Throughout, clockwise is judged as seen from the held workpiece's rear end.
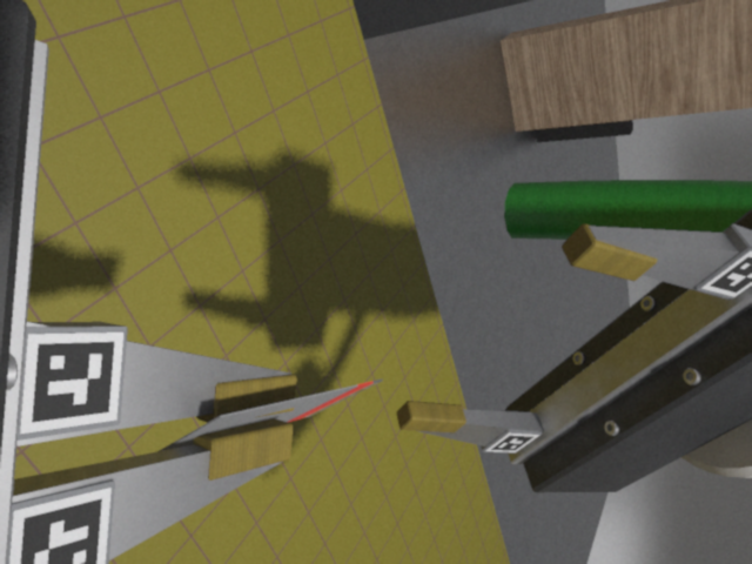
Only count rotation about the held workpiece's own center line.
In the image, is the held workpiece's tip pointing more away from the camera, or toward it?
away
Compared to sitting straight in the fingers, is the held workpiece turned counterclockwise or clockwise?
counterclockwise
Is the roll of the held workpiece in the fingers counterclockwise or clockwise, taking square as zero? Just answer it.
counterclockwise
